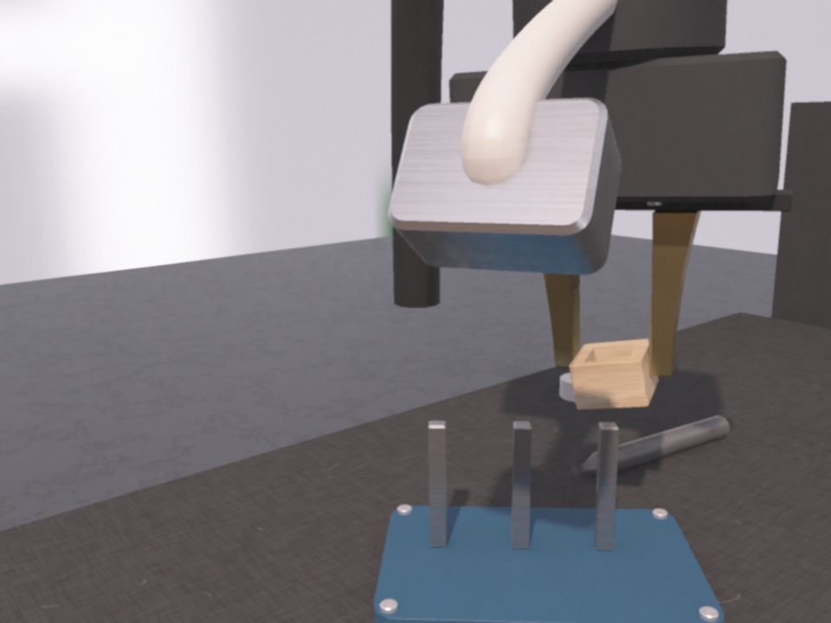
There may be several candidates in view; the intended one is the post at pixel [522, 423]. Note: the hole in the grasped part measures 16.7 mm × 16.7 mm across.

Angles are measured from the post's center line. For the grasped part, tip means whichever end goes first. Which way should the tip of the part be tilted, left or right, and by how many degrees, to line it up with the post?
Left, 12 degrees
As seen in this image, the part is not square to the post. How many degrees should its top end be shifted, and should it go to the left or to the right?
12 degrees, to the right
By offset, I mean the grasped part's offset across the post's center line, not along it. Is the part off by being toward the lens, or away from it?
Away from the lens, 22 mm.
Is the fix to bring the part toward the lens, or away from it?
Toward the lens, 22 mm.
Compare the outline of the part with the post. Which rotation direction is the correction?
Counterclockwise
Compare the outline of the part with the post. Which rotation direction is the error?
Clockwise
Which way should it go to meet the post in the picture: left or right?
Left
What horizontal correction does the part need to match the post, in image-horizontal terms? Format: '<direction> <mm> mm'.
left 35 mm
